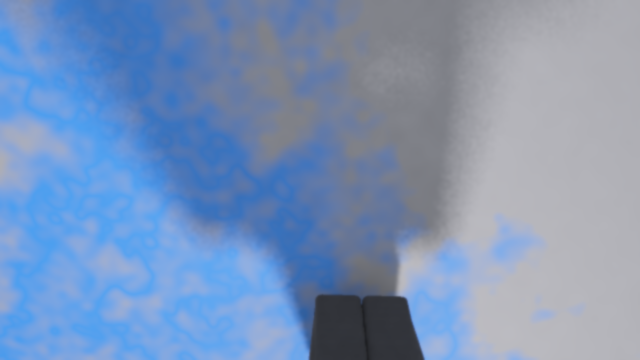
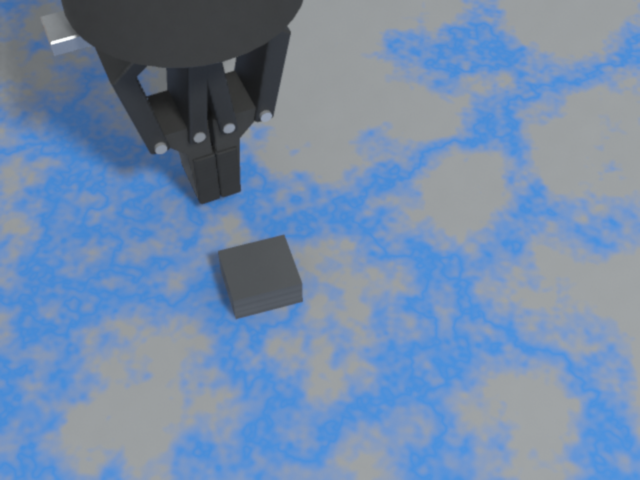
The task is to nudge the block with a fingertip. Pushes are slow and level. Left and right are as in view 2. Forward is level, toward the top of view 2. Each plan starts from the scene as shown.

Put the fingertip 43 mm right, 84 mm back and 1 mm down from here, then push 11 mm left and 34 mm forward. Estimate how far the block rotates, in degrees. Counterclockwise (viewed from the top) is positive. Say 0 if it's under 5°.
27

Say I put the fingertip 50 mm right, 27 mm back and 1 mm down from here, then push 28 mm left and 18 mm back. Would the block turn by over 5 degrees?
Yes.

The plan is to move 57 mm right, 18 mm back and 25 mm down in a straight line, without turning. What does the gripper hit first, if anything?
The table
